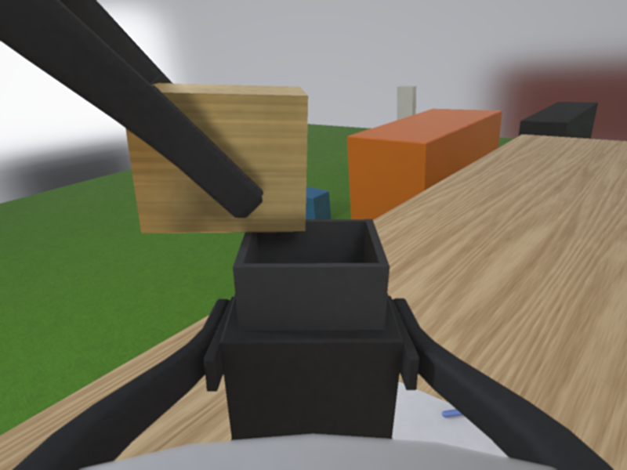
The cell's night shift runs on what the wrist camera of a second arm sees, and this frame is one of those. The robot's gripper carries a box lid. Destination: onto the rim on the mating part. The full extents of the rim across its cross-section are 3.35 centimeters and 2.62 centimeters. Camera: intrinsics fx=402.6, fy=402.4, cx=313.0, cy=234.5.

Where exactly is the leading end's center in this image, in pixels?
x=231, y=210
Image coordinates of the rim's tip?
x=311, y=240
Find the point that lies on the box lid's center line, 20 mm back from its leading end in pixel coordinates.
x=227, y=137
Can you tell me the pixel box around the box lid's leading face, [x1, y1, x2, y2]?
[141, 193, 305, 233]
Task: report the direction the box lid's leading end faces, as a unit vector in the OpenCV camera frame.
[-0.03, 0.92, 0.40]
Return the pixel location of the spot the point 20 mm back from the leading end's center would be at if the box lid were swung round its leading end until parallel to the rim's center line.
x=224, y=138
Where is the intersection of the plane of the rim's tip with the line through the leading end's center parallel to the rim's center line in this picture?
x=231, y=214
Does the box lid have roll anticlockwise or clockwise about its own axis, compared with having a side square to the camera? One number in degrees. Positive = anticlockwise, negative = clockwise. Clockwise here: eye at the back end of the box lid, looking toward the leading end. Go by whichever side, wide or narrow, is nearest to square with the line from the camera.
-6
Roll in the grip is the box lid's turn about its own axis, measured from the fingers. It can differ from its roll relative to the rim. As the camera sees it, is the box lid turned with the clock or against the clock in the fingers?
with
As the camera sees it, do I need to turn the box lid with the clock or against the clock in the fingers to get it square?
against
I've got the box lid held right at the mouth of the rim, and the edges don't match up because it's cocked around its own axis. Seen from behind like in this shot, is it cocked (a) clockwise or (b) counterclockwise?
b
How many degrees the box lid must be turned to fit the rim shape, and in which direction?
5° clockwise
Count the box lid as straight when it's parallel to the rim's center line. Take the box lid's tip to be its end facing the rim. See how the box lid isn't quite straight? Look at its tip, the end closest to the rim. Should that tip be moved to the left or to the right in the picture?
Right
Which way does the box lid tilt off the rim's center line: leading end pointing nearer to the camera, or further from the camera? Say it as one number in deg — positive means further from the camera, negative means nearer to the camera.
-1
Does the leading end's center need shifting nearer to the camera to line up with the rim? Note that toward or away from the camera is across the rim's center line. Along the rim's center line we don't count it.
Yes
